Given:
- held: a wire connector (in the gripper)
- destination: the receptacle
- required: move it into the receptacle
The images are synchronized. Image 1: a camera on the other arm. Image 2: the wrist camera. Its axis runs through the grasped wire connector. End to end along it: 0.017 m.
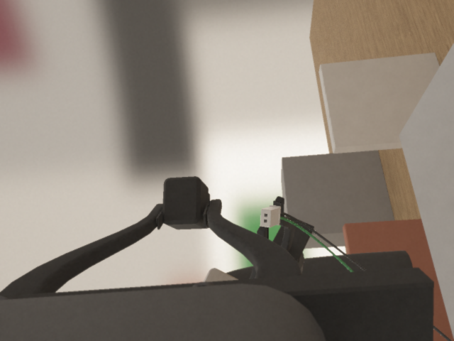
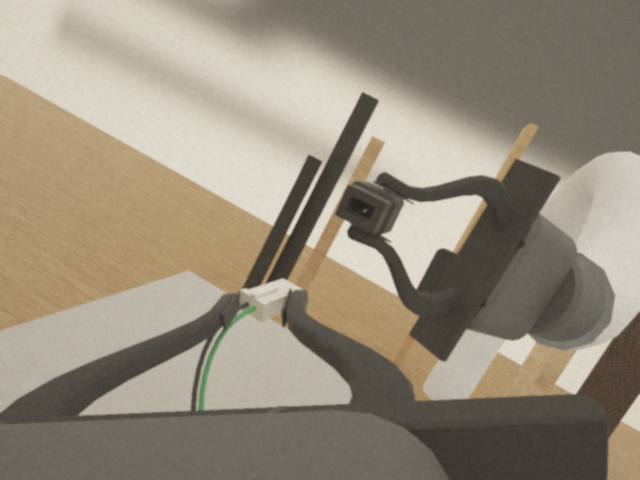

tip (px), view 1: (265, 218)
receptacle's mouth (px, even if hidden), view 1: (196, 211)
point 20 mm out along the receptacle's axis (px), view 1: (207, 218)
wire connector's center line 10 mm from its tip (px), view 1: (271, 216)
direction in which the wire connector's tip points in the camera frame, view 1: [-0.40, -0.01, -0.92]
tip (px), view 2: (292, 291)
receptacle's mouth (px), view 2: (359, 209)
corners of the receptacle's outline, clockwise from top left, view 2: (351, 195), (375, 207), (368, 222), (345, 210)
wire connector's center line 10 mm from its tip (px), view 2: (269, 299)
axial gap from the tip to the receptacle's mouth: 30 mm
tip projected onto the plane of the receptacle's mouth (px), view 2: (326, 277)
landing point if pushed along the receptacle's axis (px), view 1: (259, 206)

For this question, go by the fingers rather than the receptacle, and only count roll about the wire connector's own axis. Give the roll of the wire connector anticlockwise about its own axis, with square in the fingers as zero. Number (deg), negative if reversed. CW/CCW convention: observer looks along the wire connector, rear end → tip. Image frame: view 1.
-16

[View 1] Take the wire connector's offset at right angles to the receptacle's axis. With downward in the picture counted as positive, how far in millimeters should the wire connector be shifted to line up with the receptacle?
+1 mm

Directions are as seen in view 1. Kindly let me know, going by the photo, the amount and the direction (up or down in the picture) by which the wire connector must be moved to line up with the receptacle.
Down, 1 mm

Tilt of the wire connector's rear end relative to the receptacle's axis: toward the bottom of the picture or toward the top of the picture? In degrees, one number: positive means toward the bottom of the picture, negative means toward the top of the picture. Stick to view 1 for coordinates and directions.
-15

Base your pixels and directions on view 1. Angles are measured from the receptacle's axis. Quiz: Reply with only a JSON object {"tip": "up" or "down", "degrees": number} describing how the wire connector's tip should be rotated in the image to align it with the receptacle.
{"tip": "up", "degrees": 15}

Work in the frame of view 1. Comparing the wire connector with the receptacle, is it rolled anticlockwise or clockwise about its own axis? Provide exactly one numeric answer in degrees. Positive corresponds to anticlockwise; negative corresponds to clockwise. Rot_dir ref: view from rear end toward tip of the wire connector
10

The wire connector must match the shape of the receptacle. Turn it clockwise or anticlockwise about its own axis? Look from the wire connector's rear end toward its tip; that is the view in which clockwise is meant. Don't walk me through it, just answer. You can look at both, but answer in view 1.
clockwise

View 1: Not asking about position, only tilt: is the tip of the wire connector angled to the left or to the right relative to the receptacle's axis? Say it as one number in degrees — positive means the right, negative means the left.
-13

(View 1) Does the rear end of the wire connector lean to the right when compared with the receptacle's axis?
yes

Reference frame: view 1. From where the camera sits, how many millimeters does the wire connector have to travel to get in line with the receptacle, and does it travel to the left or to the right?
28 mm, to the left

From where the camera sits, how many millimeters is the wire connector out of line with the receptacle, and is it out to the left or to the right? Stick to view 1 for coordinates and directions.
28 mm, to the right
